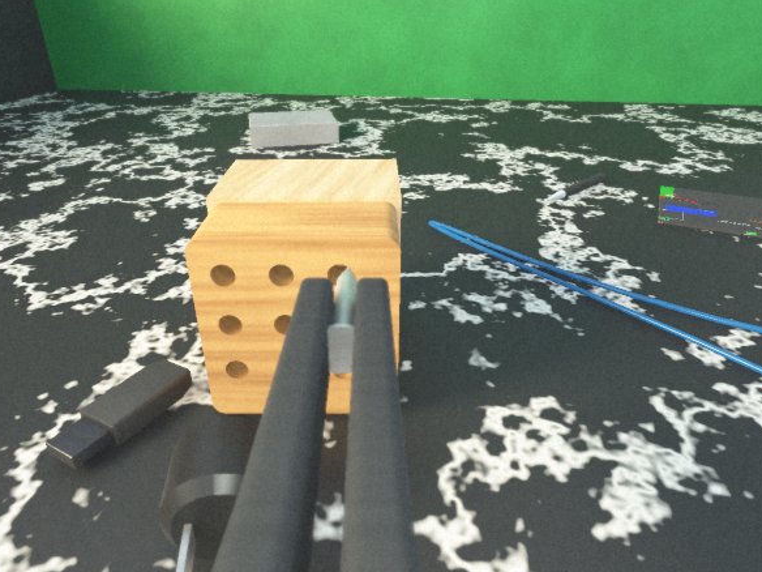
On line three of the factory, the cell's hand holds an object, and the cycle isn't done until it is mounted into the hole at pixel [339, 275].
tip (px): [348, 268]
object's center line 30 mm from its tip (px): [342, 336]
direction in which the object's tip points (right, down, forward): [0.00, -0.47, 0.88]
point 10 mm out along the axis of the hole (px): [337, 293]
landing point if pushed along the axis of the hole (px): [349, 252]

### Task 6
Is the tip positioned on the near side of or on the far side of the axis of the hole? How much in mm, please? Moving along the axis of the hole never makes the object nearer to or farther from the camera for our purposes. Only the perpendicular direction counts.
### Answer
near side, 7.0 mm

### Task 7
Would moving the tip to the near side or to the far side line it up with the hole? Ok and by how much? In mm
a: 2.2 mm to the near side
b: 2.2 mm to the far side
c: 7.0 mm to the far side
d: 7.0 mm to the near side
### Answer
c
